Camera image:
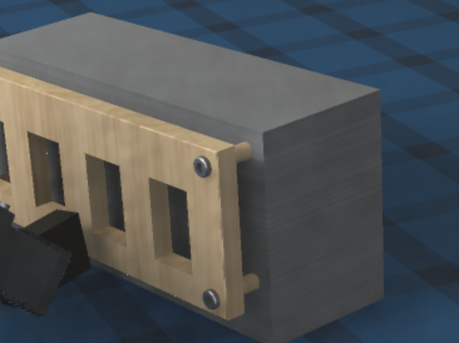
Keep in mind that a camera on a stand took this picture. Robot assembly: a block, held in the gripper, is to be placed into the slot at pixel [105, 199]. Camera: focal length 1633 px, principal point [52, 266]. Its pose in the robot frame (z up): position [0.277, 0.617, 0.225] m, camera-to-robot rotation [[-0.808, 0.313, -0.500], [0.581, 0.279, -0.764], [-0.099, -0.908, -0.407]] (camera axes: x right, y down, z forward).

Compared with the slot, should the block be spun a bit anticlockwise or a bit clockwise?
clockwise
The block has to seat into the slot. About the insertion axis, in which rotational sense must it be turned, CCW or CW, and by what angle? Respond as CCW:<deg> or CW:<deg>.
CW:6
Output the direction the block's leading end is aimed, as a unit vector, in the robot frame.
[-0.99, -0.16, 0.06]
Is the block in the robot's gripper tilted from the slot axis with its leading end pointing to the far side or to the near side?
Far side
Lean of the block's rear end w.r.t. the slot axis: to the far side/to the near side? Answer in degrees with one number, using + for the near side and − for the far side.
+6
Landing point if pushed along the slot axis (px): [91, 232]
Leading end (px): [74, 238]
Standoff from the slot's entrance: 6.5 mm
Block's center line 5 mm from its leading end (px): [63, 244]
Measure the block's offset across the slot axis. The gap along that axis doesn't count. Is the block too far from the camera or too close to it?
Too far from the camera, by 14.5 mm.
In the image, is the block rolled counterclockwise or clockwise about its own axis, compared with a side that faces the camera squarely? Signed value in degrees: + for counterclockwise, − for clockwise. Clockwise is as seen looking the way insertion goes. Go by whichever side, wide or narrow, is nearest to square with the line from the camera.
-27
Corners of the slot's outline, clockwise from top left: [84, 152], [119, 165], [126, 247], [92, 232]
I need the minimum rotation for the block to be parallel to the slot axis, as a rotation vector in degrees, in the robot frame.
[0, -4, -9]
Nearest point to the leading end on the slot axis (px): [88, 206]
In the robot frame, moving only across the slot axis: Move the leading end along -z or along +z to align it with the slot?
+z
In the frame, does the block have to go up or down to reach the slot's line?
It has to go up in the frame.
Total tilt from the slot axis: 10°
